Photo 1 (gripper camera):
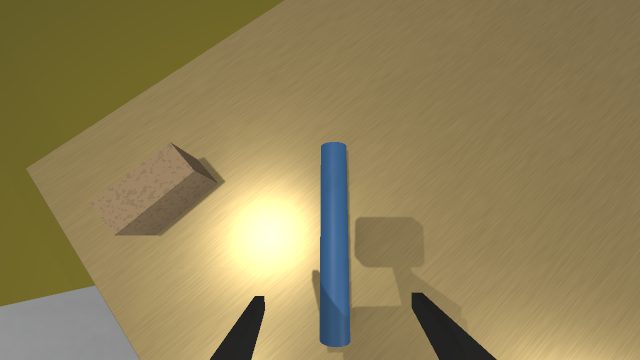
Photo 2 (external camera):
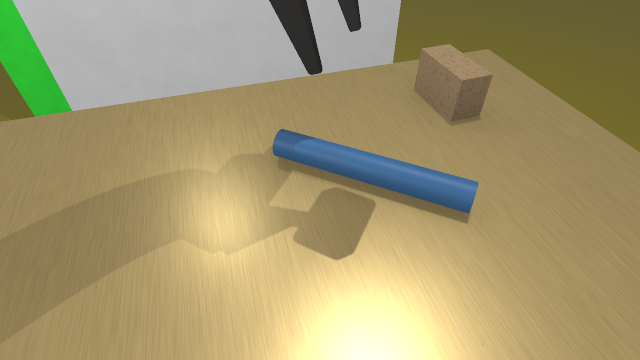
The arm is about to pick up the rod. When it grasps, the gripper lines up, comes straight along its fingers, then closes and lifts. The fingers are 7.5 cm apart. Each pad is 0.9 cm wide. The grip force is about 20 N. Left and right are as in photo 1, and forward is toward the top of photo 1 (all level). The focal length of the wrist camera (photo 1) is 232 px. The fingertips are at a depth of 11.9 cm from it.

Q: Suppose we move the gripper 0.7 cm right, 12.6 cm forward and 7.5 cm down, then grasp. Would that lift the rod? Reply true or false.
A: false

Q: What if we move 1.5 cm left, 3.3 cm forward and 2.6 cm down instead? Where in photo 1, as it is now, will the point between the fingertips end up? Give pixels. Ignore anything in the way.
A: [311, 234]

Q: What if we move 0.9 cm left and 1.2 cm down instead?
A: [321, 295]
